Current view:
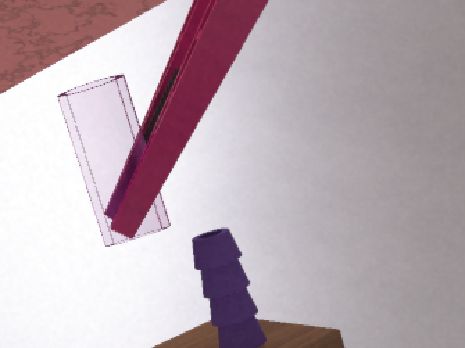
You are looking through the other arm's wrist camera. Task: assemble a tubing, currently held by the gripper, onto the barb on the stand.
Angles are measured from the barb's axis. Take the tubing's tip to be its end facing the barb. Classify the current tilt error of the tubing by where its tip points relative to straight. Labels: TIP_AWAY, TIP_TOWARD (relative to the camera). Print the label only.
TIP_TOWARD
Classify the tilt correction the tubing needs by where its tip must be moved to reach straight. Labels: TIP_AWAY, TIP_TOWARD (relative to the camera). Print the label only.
TIP_AWAY
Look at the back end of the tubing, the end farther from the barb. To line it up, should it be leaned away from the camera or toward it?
Toward it
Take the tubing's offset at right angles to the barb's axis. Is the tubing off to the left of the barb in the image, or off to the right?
It's off to the left.
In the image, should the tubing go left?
No
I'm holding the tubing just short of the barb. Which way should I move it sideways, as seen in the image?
Right.
